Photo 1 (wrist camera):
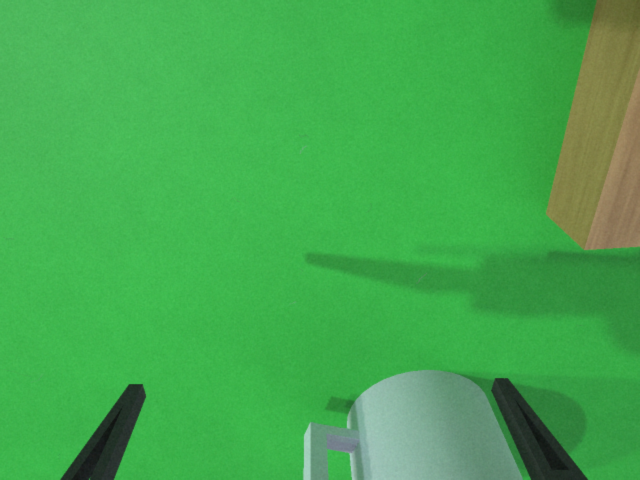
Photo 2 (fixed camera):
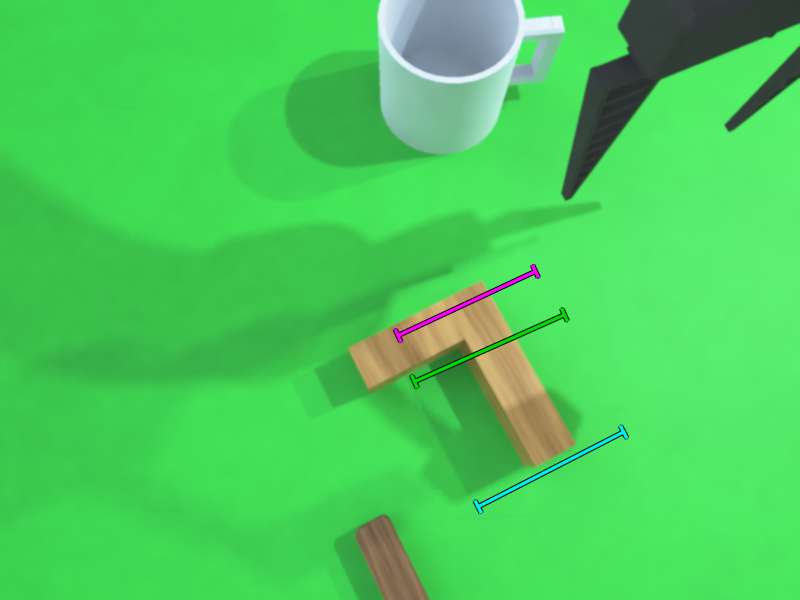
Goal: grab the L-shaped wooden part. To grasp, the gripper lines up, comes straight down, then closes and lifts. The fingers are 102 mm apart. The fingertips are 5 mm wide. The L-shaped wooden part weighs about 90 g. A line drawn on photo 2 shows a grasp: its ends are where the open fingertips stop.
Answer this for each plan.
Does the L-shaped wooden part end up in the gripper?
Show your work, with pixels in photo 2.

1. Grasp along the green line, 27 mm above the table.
Open fingertips: (414, 381) and (564, 314)
Way in: clear.
The fingers overlap it by 3 mm from their tips.
Width at the pads: 27 mm
Once gripped, the pads press on it head-on.
Weight: about 90 g
Center of mass: (467, 364), 17 mm horizontally from the middle of where it's gripped
The pads can hold that.
Answer: Yes.
